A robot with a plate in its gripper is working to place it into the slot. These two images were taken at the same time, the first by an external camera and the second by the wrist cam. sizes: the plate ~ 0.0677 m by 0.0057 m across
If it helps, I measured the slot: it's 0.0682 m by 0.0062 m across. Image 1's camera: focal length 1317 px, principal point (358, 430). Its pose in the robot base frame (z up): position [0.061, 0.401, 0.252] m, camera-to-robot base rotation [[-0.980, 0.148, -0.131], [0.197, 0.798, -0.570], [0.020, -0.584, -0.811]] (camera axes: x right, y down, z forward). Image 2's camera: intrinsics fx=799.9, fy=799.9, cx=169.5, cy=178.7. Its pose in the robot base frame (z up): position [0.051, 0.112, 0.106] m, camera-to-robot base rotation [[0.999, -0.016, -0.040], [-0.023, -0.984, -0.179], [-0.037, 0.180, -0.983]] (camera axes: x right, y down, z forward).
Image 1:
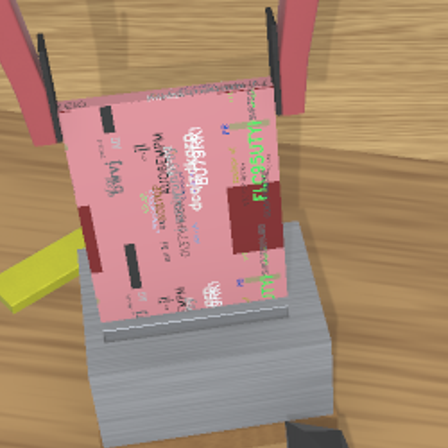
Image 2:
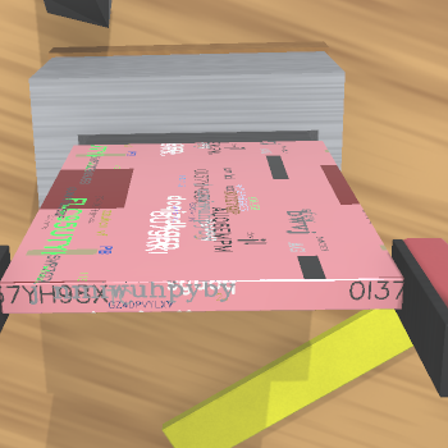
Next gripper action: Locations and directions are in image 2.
It's lined up and straight, so push it straight in.
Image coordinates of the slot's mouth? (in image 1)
(196, 324)
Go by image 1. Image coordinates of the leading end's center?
(194, 304)
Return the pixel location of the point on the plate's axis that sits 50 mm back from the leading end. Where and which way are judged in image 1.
(179, 192)
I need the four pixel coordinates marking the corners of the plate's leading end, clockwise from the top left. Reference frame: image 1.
(100, 312), (285, 286), (287, 296), (101, 323)
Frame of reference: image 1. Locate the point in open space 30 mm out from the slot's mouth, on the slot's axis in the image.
(188, 261)
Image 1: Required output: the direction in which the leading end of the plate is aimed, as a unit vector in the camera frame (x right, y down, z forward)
[0.01, 0.68, 0.73]
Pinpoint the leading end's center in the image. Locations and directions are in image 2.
(197, 152)
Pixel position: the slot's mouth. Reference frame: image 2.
(197, 143)
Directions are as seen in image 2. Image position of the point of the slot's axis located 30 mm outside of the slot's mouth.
(197, 175)
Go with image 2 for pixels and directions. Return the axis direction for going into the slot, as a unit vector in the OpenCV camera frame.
[0.03, -0.31, 0.95]
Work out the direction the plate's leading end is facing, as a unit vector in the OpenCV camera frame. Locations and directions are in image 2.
[0.03, -0.30, 0.95]
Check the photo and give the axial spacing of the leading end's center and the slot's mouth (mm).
10 mm
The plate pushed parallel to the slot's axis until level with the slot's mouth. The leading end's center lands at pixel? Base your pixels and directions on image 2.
(197, 143)
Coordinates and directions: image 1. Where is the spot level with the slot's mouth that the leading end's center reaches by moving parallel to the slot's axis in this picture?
(196, 324)
